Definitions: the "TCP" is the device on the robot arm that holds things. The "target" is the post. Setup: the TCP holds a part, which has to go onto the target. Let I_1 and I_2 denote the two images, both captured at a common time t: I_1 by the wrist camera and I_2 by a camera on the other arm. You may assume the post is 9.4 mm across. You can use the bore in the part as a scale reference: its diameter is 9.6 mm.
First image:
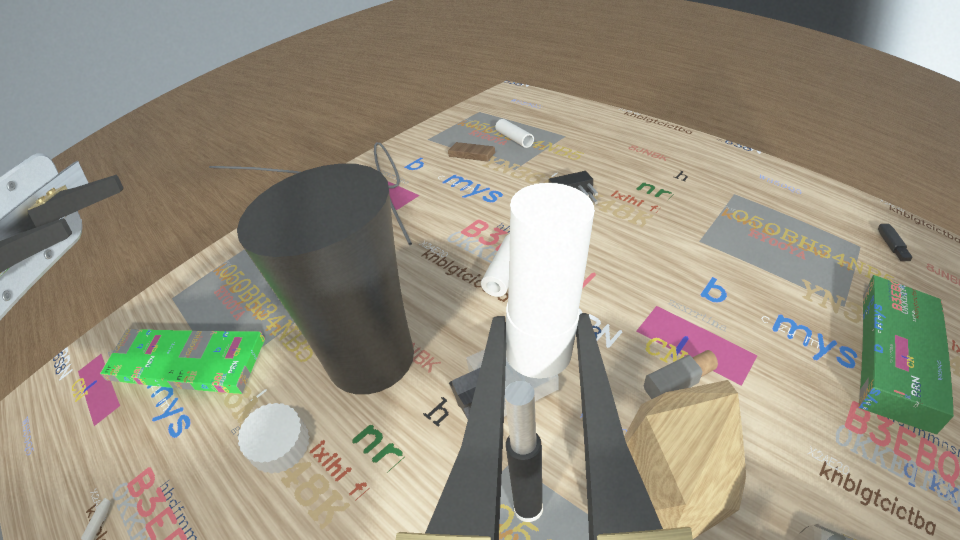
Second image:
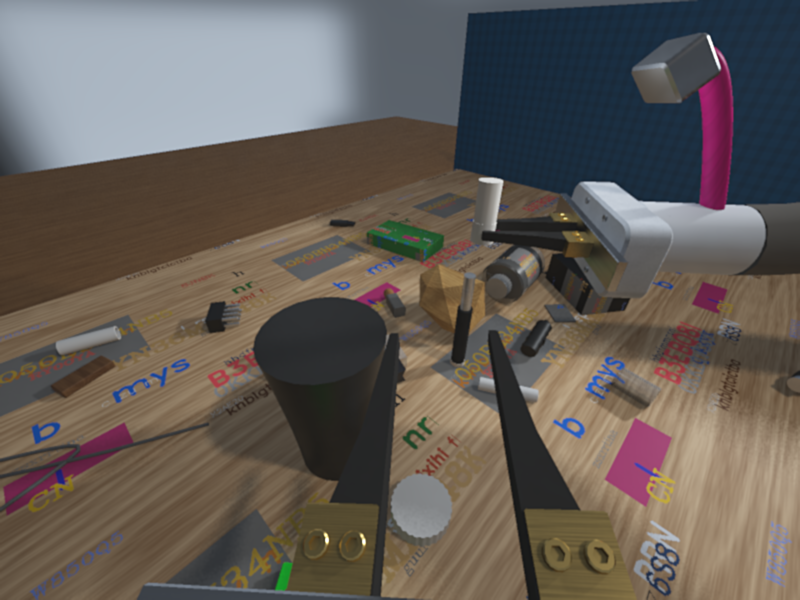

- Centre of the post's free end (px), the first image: (519, 392)
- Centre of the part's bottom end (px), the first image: (538, 351)
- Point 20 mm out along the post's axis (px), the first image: (516, 352)
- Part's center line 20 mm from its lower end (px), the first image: (544, 298)
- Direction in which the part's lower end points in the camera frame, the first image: [0.02, 0.74, 0.67]
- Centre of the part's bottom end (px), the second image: (481, 241)
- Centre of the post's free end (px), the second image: (469, 275)
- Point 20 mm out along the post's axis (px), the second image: (473, 253)
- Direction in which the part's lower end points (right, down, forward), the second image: [-0.03, 0.86, 0.51]
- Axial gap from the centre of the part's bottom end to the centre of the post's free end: 27.2 mm
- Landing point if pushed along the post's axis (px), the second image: (476, 271)
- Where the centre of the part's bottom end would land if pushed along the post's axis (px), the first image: (540, 408)
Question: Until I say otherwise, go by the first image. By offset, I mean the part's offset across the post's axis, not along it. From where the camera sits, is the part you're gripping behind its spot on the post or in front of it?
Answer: In front
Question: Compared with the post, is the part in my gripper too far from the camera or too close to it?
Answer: It's too close to the camera.
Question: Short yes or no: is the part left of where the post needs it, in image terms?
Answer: No
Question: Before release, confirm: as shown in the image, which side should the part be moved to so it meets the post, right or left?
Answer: Left
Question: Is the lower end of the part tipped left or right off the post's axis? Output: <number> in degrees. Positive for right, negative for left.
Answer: -5
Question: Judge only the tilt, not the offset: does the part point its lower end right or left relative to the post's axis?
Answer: Left
